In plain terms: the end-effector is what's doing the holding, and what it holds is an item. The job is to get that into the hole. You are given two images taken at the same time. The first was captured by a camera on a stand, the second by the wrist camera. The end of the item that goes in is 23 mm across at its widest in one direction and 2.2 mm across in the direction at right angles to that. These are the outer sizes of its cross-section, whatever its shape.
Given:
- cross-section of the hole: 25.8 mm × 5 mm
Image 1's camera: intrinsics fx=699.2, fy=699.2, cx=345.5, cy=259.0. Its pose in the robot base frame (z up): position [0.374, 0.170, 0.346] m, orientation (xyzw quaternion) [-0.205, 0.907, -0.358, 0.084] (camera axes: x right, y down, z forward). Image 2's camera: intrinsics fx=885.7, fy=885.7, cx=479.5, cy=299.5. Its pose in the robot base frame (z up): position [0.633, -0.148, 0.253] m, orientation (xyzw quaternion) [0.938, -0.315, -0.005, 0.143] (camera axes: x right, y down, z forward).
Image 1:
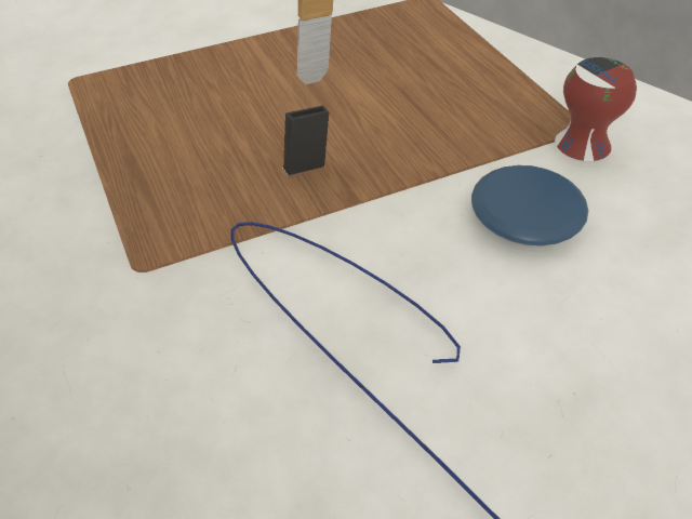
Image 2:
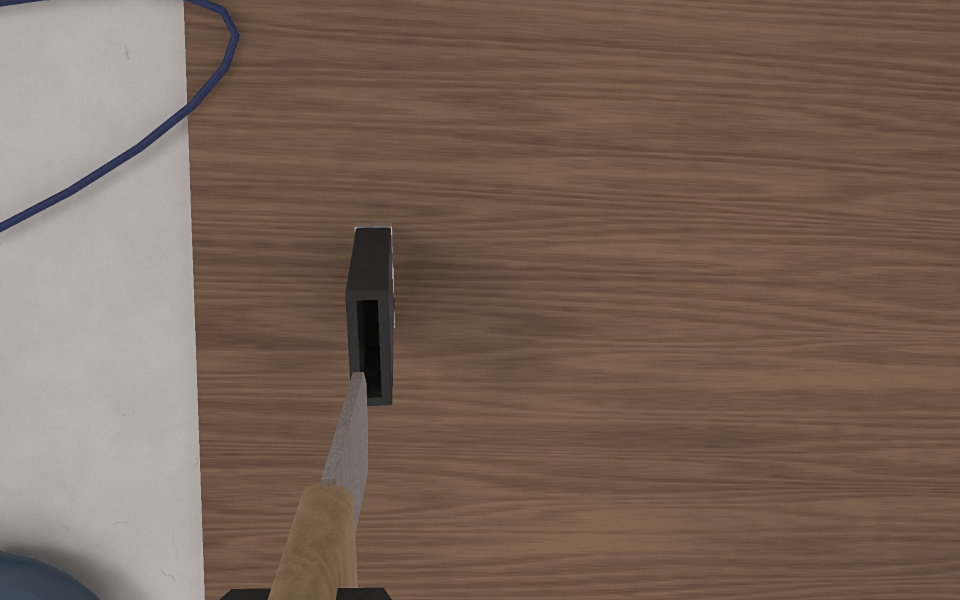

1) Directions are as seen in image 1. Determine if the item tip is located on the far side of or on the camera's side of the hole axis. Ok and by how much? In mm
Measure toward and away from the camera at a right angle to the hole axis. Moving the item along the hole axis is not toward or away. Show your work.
Image 1: tip at [312, 82], hole at [307, 112]
Image 2: tip at [364, 406], hole at [369, 350]
Let g be the gap along the axis, d the offset away from image 1's camera, and s the offset to the right in image 1
s ≈ 2.1 mm
In image 1 it looks 20.6 mm out along the axis: 0.85 g + 0.53 d = 20.6
In image 2 it looks 0.0 mm across the axis (right is positive): 0.93 d - 0.36 s = 0.0
Solving: g = 23.7 mm, d = 0.8 mm
=> 0.8 mm to the far side
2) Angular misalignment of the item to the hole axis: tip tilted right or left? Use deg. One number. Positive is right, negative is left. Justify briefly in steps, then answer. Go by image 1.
Tip at [312, 82]
50 mm back along its center line: [315, 16]
If it were straight, that would be at [316, 13]
The difference has a component of 1.4 px left
At about 1.55 px/mm, that's 1.4 / 1.55 = 0.9 mm
Its tail end leans asin(0.9 / 50) = 1° that way, so its tip points right
=> +1
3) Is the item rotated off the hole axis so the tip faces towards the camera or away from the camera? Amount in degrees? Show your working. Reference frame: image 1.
If it were straight, the item would be seen about 60° from end-on
It's seen about 56° from end-on
Its tail end leans 60 - 56 = 4° towards the camera, so its tip points away from the camera
=> 4° away
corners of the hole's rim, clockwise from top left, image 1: [289, 113], [321, 107], [324, 110], [292, 117]
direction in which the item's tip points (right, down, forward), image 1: [-0.07, 0.66, 0.75]
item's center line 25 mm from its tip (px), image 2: [350, 464]
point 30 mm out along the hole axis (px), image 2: [364, 411]
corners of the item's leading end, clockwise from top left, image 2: [361, 382], [366, 382], [368, 429], [363, 429]
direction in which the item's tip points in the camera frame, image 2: [-0.02, -0.32, 0.95]
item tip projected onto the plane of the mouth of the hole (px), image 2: [368, 358]
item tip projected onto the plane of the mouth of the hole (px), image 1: [310, 111]
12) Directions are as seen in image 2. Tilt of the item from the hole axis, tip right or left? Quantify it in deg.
4° right
